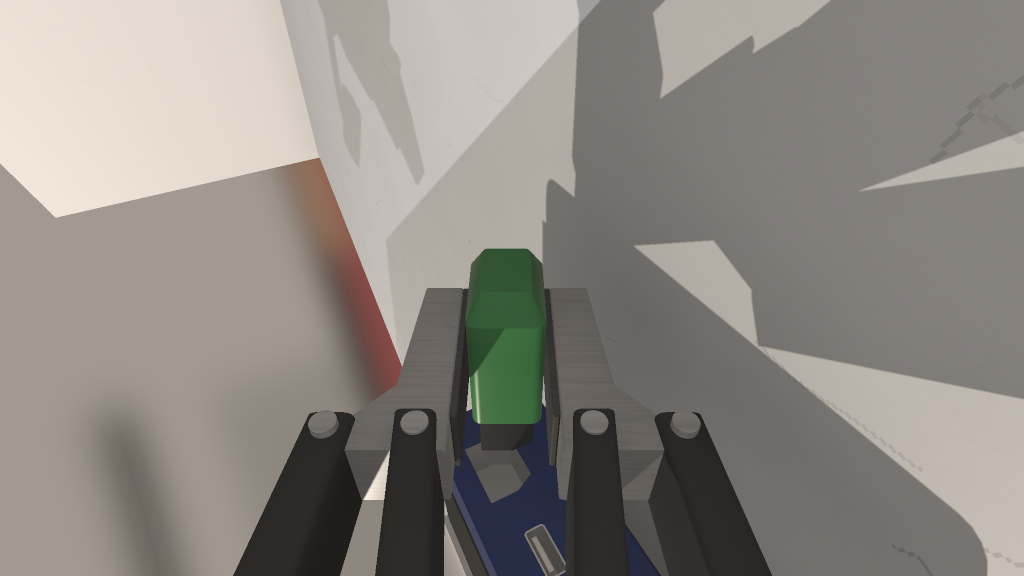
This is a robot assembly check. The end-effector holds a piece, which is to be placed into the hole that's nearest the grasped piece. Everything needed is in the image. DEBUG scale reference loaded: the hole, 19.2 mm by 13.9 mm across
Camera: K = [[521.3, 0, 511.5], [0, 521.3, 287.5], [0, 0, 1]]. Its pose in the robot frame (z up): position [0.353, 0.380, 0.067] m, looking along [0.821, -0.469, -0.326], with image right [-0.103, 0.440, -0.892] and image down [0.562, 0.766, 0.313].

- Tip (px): (507, 421)
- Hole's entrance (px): (499, 465)
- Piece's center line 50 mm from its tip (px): (506, 278)
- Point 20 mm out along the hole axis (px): (495, 424)
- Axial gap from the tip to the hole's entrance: 17.6 mm
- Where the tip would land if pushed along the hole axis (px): (509, 457)
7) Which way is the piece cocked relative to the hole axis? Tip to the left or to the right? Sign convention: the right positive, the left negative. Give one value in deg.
-2
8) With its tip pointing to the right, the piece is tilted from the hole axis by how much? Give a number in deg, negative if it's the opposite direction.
-2
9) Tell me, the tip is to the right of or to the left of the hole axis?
Right
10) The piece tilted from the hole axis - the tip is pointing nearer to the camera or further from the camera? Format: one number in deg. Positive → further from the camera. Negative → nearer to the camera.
-1
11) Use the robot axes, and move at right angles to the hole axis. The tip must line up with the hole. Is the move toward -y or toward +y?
+y
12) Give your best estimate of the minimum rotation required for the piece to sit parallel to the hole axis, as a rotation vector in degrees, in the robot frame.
[-1, 2, 0]
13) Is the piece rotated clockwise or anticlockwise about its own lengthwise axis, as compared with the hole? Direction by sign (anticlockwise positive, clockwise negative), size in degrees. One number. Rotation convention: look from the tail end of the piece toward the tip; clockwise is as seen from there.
-27
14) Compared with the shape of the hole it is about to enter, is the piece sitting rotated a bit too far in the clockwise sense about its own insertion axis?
Yes
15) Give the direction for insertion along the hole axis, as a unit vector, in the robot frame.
[0.95, 0.30, 0.00]
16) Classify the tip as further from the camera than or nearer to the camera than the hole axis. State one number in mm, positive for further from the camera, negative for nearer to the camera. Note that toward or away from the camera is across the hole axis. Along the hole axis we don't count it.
+2.4
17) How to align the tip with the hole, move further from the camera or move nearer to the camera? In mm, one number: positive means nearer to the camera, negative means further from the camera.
+2.4
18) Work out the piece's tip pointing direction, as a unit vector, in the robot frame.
[0.95, 0.30, 0.04]
